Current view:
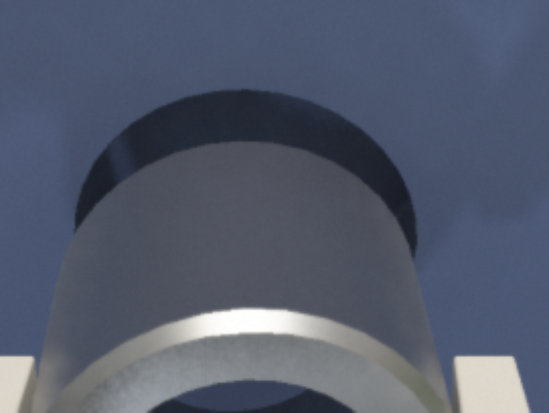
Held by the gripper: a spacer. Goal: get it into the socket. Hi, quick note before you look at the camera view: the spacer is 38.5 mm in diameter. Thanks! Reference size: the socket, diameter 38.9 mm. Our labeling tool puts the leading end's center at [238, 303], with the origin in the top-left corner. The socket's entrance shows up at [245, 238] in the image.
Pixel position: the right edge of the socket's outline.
[415, 254]

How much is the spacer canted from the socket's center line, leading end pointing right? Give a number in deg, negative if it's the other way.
-5

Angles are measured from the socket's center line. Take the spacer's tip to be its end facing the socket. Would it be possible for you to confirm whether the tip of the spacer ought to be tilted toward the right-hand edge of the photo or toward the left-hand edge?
It ought to be tilted toward the right-hand edge.

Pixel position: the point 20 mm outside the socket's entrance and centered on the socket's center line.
[231, 376]

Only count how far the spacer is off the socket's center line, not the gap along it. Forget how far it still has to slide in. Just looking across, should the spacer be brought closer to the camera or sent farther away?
closer

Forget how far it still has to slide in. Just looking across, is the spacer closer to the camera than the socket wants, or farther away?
farther away

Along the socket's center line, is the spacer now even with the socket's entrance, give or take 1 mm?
no

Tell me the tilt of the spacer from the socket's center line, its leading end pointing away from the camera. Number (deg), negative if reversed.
5

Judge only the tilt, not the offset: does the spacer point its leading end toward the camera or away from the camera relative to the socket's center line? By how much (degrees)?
5° away
